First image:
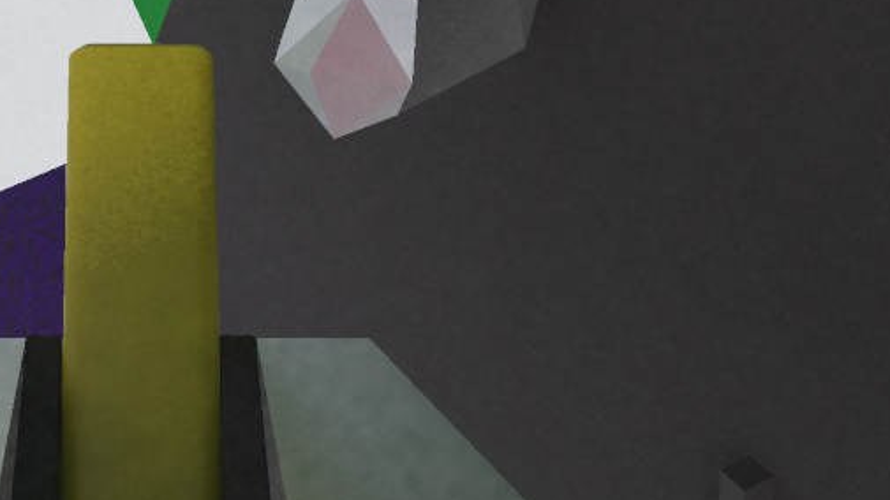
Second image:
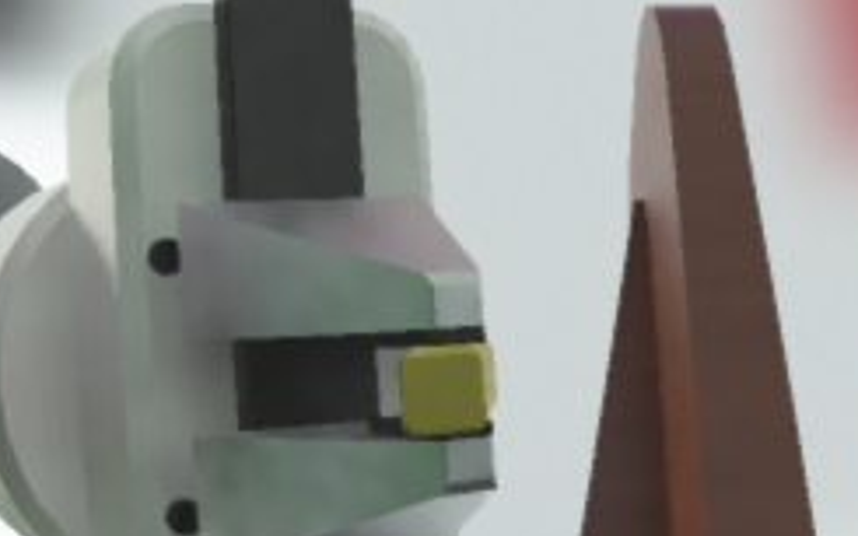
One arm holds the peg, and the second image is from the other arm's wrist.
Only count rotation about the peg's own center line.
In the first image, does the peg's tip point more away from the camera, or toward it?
Away
